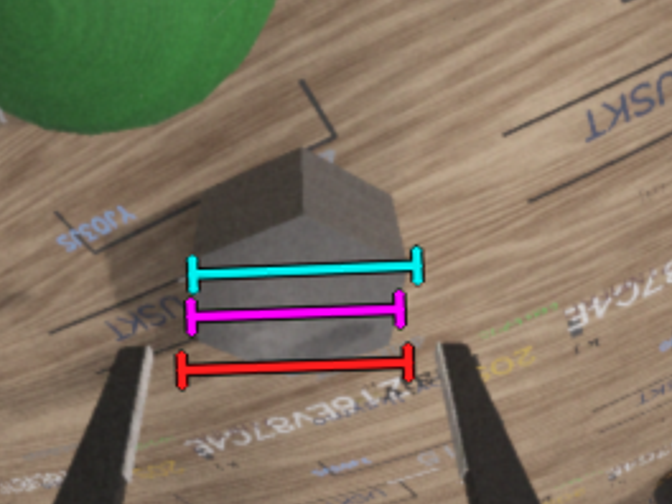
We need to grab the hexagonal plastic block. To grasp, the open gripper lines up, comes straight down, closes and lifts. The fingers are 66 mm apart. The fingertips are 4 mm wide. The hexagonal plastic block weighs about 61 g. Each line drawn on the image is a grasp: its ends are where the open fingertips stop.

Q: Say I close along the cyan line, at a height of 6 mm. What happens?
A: It's held firmly, and lifts cleanly.
